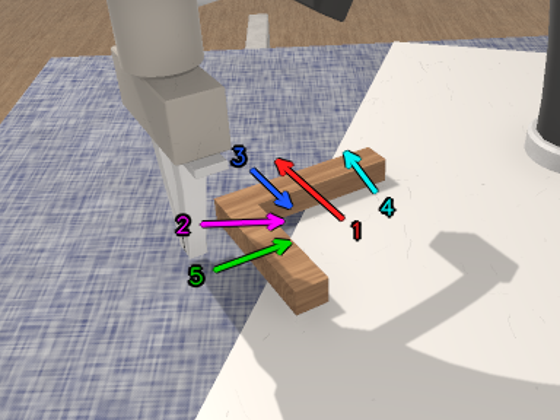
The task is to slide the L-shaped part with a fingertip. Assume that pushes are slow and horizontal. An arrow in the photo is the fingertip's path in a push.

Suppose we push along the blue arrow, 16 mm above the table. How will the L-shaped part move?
It slides along with almost no turn.
